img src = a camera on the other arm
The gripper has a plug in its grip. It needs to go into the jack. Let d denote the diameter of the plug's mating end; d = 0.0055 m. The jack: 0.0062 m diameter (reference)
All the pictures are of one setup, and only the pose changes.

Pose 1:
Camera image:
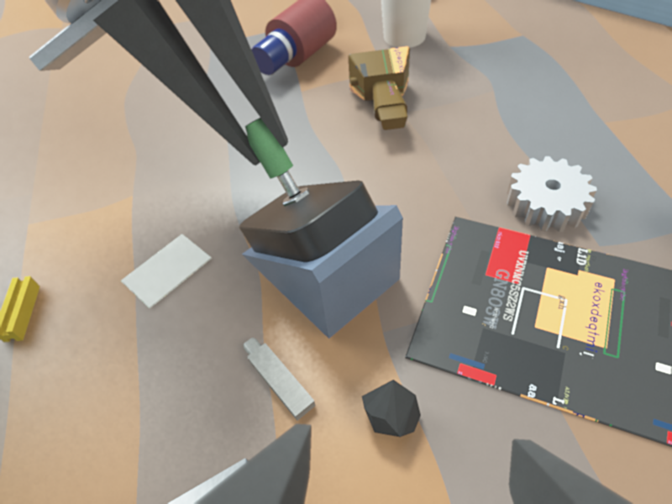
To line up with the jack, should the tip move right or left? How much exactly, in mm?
0 mm
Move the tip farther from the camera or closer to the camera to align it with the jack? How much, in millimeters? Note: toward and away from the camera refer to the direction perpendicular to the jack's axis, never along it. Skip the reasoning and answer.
0 mm
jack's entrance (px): (295, 195)
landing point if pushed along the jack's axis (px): (294, 195)
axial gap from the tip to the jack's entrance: 0 mm

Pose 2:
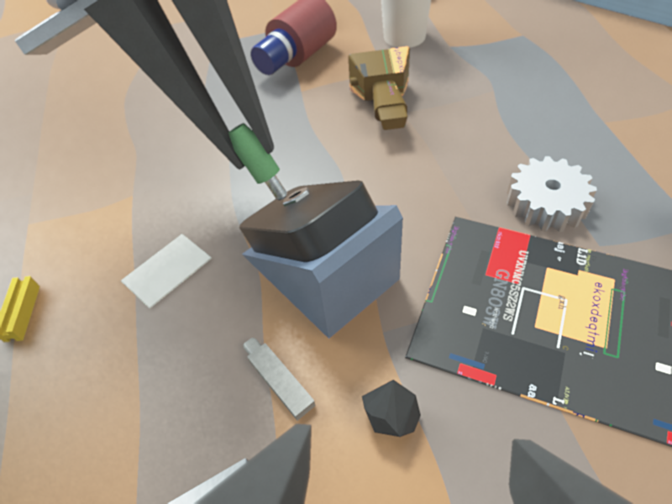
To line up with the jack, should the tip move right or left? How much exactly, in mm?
right, 5 mm
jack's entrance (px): (295, 195)
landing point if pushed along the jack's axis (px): (284, 200)
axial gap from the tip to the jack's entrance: 2 mm

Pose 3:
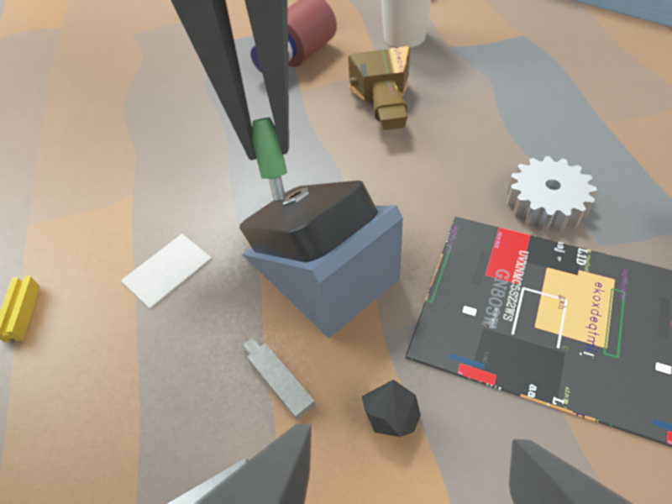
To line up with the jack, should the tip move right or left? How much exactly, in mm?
right, 7 mm
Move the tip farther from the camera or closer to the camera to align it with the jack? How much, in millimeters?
closer, 2 mm
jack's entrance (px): (295, 195)
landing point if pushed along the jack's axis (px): (281, 202)
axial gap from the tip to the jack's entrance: 1 mm

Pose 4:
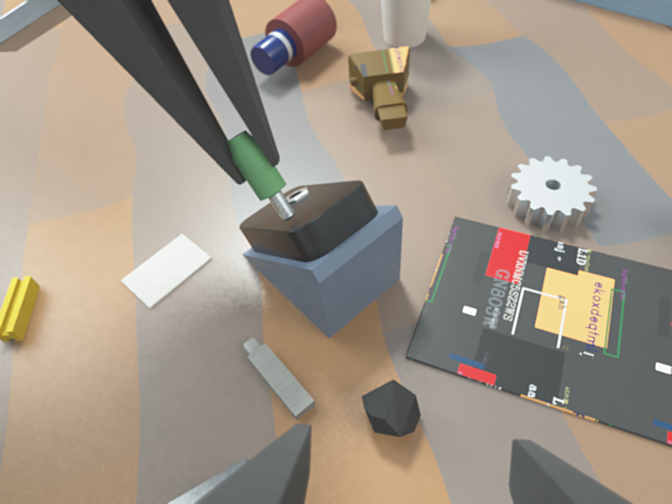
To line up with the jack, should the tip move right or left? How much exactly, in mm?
right, 6 mm
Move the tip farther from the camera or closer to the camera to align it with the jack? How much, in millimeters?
farther, 32 mm
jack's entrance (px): (295, 195)
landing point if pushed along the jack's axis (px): (290, 218)
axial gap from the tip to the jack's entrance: 0 mm

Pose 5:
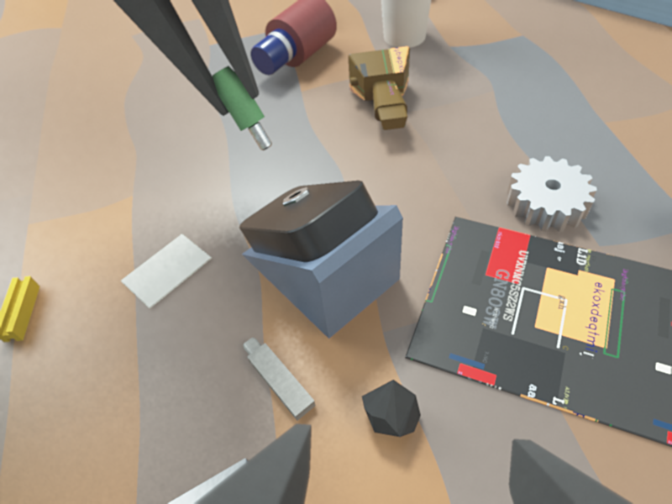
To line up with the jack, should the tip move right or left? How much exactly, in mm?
0 mm
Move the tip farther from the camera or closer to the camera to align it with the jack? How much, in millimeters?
farther, 1 mm
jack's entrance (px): (295, 195)
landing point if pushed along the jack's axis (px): (294, 195)
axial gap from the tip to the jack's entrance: 22 mm

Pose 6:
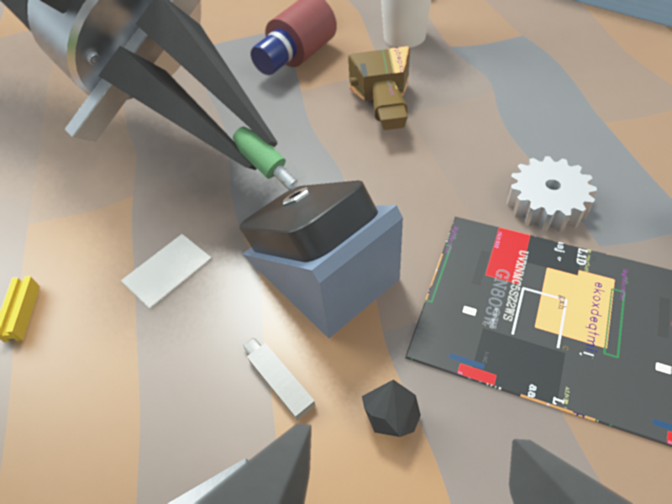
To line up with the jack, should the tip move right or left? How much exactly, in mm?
left, 2 mm
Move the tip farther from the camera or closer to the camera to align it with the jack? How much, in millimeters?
farther, 1 mm
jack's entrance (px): (295, 195)
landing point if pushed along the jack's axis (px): (298, 193)
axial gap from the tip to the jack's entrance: 3 mm

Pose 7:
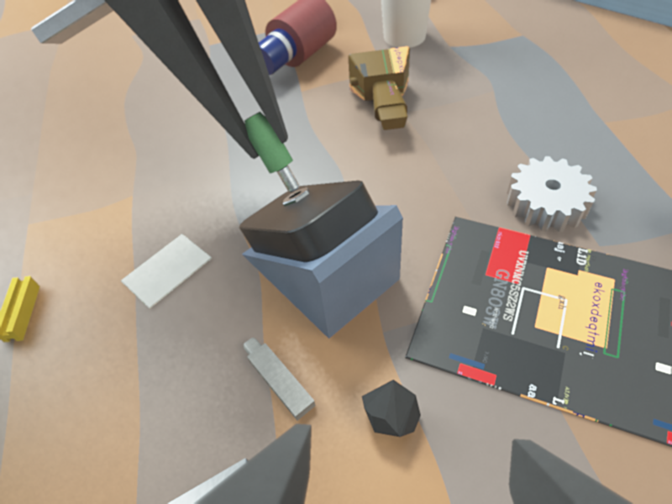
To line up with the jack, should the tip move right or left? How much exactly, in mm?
left, 1 mm
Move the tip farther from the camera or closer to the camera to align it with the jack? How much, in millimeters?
farther, 1 mm
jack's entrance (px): (295, 195)
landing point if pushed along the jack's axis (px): (297, 194)
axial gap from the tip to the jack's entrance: 2 mm

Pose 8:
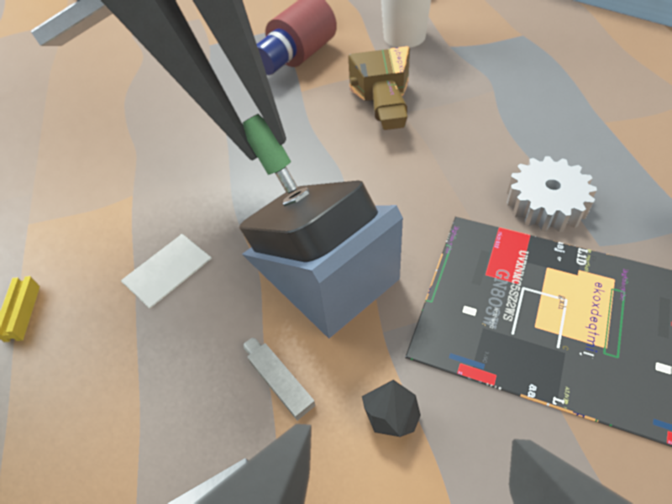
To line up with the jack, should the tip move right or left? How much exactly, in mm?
0 mm
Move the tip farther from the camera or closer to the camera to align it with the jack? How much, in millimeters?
0 mm
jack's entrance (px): (295, 195)
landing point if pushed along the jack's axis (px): (295, 195)
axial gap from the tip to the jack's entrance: 2 mm
